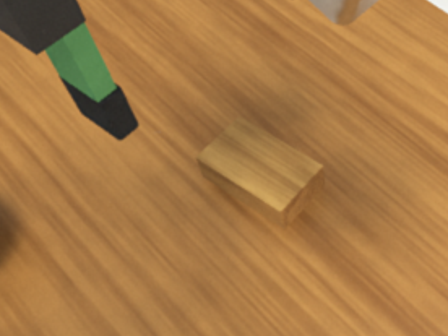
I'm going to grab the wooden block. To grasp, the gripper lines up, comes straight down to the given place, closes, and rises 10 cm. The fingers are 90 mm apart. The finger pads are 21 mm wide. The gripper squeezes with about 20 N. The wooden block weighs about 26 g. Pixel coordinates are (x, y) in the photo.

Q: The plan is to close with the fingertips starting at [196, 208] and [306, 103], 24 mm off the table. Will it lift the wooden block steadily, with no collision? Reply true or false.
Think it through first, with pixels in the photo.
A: Way in: clear.
Between the pads: nothing. They close 6 mm short of it.
Answer: false
